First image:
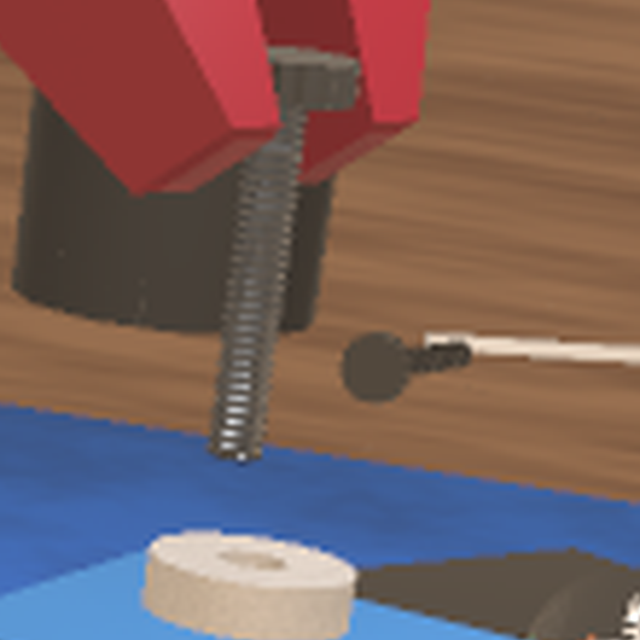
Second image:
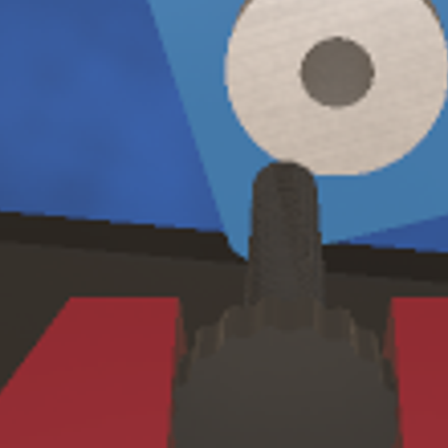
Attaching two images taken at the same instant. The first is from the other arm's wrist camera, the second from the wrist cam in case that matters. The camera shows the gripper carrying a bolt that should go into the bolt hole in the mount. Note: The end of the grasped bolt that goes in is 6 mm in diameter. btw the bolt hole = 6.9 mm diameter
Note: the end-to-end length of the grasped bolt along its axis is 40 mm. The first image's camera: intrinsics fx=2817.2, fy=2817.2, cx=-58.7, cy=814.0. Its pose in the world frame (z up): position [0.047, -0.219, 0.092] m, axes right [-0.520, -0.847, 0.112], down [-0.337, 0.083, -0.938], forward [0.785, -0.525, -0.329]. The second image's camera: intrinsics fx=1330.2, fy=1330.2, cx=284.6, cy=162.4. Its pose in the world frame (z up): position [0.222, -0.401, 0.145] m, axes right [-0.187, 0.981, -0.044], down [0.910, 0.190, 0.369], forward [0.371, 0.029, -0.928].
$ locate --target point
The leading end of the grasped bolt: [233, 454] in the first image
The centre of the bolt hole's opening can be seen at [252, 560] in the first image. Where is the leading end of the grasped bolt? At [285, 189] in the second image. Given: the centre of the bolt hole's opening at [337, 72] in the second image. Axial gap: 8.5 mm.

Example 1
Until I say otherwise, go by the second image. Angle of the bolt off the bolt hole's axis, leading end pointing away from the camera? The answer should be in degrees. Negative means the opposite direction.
1
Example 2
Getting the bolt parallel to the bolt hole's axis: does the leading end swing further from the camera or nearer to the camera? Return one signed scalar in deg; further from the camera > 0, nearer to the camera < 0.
-1
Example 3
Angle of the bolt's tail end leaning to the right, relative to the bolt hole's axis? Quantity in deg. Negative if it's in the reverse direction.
2
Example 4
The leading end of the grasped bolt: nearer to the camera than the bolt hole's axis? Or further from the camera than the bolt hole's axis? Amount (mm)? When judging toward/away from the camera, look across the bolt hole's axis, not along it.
Further, 8.5 mm
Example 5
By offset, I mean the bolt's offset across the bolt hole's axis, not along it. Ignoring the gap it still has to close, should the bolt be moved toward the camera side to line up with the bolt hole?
Yes
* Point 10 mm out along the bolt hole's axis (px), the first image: [267, 461]
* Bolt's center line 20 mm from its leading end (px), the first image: [259, 257]
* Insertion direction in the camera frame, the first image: [-0.11, 0.94, 0.33]
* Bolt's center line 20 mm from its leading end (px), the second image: [285, 288]
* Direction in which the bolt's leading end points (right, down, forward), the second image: [0.00, -0.35, 0.94]
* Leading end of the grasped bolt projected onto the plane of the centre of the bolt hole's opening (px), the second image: [289, 155]
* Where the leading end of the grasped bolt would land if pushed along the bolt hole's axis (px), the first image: [221, 536]
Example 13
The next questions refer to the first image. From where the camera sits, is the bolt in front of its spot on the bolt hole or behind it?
behind
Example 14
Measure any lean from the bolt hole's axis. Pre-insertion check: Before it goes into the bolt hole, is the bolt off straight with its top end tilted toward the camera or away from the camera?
Its top end is tilted 3° toward the camera.
